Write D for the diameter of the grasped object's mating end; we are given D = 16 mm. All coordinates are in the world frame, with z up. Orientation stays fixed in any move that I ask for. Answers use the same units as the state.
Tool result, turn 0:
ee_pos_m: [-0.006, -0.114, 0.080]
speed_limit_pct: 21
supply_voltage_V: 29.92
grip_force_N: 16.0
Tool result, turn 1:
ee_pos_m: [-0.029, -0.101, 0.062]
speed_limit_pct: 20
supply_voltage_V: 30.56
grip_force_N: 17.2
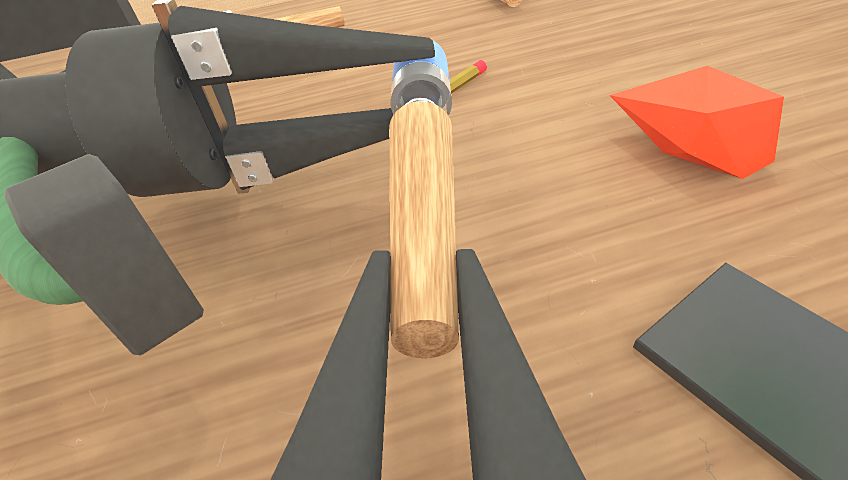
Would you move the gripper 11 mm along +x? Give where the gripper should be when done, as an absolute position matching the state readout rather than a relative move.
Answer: [-0.018, -0.101, 0.062]
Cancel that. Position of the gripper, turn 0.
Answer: [-0.006, -0.114, 0.080]
